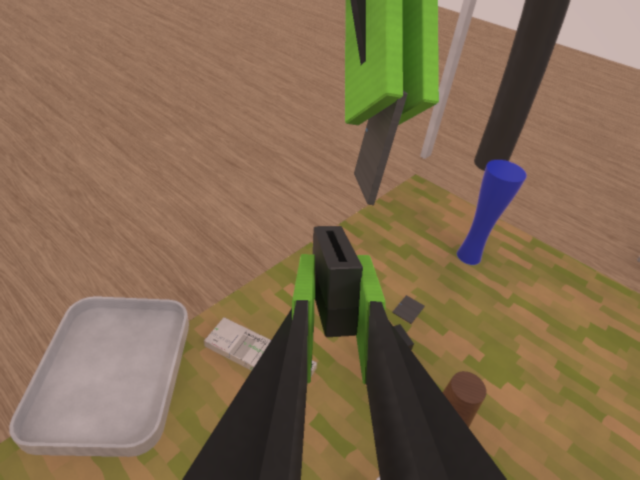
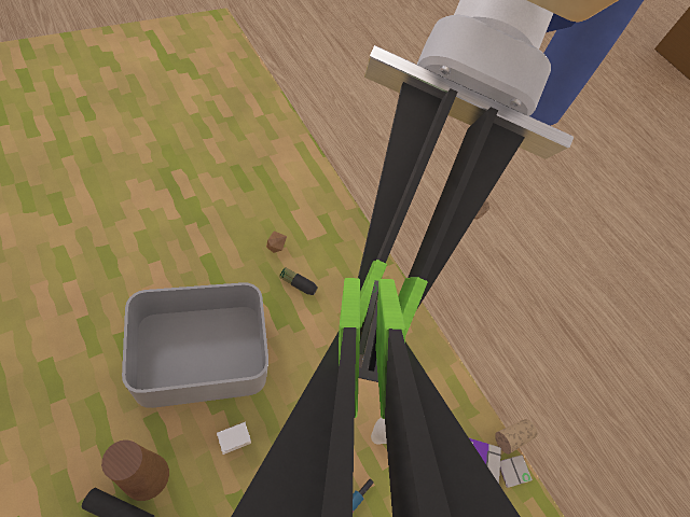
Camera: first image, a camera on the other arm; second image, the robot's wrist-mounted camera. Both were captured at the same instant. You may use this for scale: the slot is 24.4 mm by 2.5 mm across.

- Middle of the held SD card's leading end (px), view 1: (362, 188)
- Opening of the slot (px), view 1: (336, 244)
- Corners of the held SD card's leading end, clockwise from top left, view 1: (353, 174), (359, 175), (373, 205), (366, 204)
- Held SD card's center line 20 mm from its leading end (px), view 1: (380, 125)
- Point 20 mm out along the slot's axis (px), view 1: (339, 184)
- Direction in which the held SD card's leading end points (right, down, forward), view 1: [-0.21, 0.86, 0.47]
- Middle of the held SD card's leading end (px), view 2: (366, 335)
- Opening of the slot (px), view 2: (377, 341)
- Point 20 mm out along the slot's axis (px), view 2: (387, 338)
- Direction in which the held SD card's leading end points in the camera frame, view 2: [0.01, 0.34, 0.94]
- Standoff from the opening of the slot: 18.6 mm
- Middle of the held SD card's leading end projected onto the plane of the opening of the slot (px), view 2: (358, 338)
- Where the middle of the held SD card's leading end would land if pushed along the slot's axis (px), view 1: (358, 243)
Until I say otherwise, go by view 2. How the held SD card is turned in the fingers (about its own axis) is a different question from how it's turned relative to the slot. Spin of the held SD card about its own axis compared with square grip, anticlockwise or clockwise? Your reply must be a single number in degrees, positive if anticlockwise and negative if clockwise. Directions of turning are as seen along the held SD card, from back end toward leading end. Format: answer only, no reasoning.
-12
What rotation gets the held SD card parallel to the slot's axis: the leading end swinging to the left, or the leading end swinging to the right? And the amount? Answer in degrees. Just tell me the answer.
Left, 8°
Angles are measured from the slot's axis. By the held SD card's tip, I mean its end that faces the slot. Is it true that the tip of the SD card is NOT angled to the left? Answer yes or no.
yes
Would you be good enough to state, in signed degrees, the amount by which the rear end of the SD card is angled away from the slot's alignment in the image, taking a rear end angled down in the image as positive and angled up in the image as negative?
-8°
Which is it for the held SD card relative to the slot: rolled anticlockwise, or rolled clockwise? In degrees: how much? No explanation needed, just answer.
Clockwise, 3°
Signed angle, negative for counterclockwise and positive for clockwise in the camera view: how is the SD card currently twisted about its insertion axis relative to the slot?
3°
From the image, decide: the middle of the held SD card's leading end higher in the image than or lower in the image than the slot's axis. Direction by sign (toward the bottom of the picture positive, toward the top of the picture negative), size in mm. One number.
-1.1
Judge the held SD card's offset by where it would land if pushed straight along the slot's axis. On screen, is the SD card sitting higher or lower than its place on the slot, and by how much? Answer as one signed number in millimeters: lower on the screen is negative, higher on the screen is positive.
+1.1 mm
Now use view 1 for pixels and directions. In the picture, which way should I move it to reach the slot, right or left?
left
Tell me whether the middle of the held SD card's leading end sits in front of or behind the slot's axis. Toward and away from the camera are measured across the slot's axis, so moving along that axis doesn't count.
Behind
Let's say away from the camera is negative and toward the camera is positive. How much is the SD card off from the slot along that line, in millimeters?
-2.3 mm
